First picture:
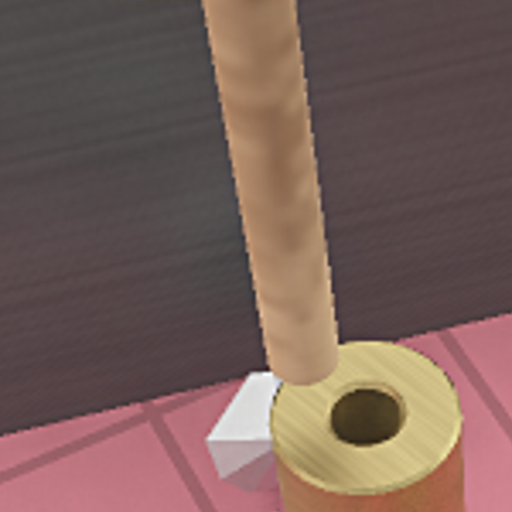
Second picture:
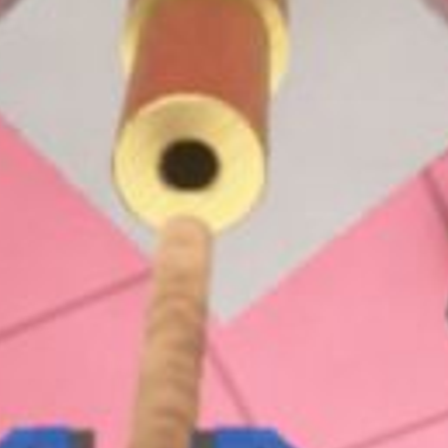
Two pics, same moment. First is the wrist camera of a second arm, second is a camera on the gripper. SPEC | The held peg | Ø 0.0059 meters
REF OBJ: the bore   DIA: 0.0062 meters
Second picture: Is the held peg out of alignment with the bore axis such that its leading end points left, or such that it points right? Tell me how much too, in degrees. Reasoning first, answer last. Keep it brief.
Leading end at [185, 238]
30 mm back along its center line: [168, 391]
If it were straight, that would be at [168, 391]
The difference has a component of 0.0 px left
At about 11.25 px/mm, that's 0.0 / 11.25 = 0.0 mm
Its back end leans asin(0.0 / 30) = 0° that way
Answer: 0 deg
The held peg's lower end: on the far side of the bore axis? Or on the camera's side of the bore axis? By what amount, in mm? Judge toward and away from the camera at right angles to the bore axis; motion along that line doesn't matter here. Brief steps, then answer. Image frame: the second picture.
The second picture: leading end at [185, 238], bore at [189, 168]
The first picture: leading end at [303, 357], bore at [364, 413]
Let g be the gap along the axis, d the offset away from the second picture's camera, and s the offset to the right in the second picture
s ≈ 0.5 mm
In the second picture it looks 7.2 mm out along the axis: 0.42 g + 0.91 d = 7.2
In the first picture it looks 4.9 mm out along the axis: 0.62 g + 0.14 d - 0.77 s = 4.9
Solving: g = 7.5 mm, d = 4.4 mm
Answer: Far side, 4.4 mm
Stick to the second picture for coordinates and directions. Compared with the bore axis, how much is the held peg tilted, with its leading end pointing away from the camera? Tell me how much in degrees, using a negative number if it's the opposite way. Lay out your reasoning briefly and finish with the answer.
Leading end at [185, 238]
30 mm back along its center line: [168, 391]
If it were straight, that would be at [168, 391]
The difference has a component of 0.0 px away from the camera
At about 9.55 px/mm, that's 0.0 / 9.55 = 0.0 mm
Its back end leans asin(0.0 / 30) = 0° that way
Answer: 0
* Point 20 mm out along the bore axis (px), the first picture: [346, 248]
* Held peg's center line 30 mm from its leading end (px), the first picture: [259, 66]
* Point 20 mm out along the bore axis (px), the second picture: [178, 255]
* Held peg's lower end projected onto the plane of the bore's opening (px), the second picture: [189, 206]
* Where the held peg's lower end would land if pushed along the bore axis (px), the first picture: [312, 415]
